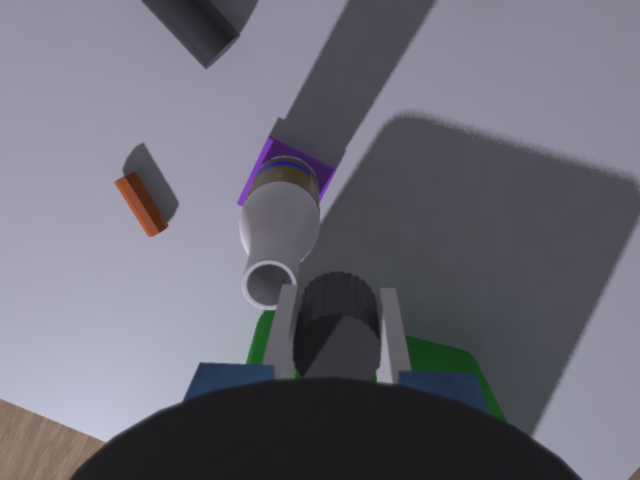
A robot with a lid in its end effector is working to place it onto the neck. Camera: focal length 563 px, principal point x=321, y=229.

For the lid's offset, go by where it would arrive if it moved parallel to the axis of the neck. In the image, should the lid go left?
Yes
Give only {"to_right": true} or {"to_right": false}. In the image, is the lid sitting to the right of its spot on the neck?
{"to_right": true}
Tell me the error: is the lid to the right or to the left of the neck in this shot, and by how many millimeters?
To the right, 19 millimeters
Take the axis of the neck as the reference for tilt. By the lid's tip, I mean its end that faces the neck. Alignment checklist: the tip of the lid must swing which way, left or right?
left
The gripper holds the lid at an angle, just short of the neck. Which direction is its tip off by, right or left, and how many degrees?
Right, 3 degrees
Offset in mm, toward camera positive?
-6 mm
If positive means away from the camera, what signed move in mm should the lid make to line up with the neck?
-6 mm
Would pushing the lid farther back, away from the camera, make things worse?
Yes
